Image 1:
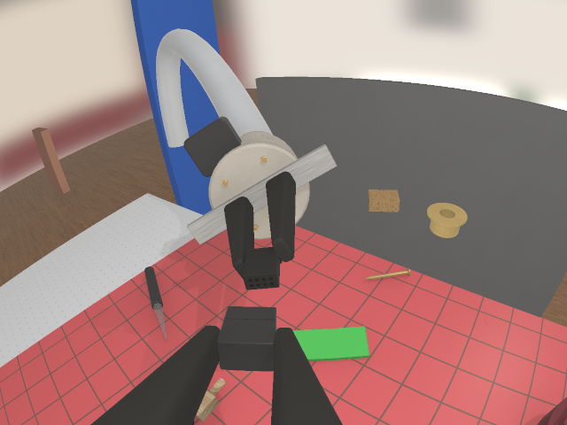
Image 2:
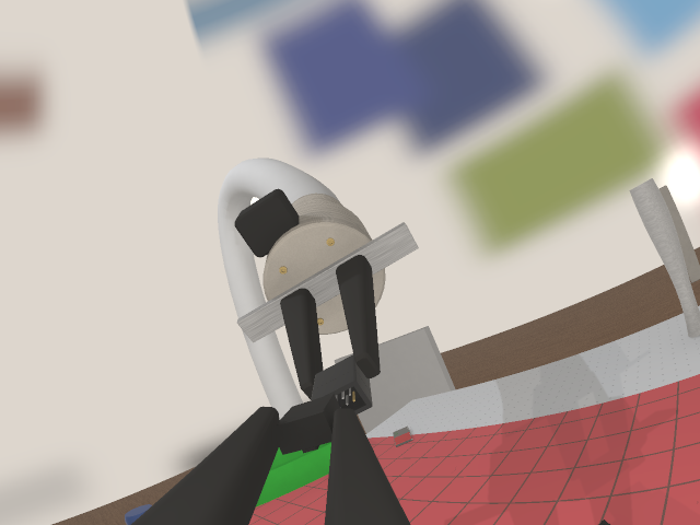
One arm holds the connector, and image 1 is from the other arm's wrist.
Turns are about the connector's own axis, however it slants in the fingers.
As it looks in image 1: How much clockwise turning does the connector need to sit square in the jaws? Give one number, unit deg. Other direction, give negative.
-21.4
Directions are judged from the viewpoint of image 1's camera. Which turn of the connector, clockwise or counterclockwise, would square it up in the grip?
Counterclockwise
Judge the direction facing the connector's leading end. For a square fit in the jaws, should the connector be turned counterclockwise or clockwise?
Counterclockwise
